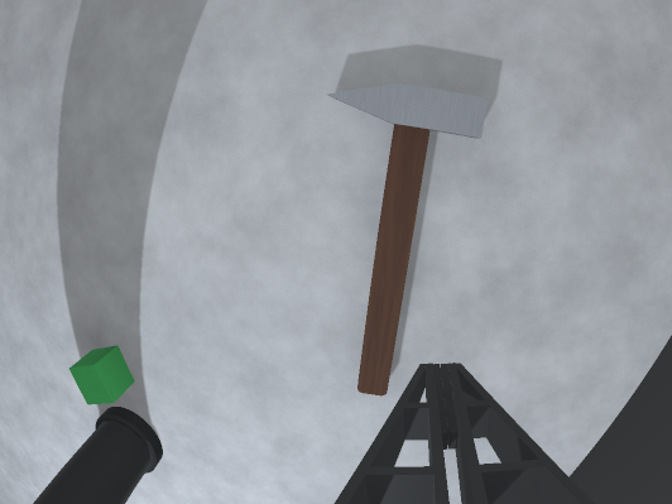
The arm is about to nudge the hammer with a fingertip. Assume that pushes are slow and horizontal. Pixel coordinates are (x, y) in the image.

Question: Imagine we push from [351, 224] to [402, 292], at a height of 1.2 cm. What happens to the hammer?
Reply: It slides, and turns counterclockwise by about 15° (seen from above).
